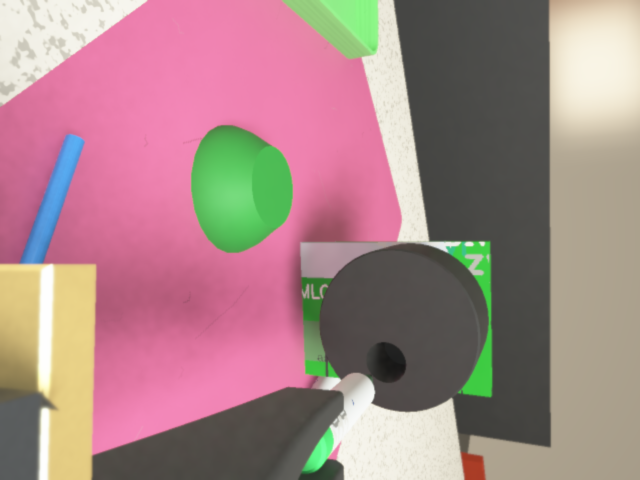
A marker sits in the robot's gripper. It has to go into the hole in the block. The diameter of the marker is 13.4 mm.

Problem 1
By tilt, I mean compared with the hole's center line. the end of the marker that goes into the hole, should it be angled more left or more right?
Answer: right

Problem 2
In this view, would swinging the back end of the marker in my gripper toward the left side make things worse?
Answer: No

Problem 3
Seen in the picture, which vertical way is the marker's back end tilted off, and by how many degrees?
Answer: Up, 7.2°

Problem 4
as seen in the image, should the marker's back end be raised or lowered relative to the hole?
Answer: it should be lowered.

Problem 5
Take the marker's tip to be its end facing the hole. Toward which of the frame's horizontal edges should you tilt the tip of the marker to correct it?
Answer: Toward the top edge

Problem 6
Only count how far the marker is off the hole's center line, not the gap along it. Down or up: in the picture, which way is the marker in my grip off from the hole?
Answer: down

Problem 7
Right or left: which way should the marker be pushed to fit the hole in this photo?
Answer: It should be pushed to the right.

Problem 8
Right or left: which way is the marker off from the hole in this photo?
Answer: It's off to the left.

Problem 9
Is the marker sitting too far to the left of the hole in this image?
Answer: Yes
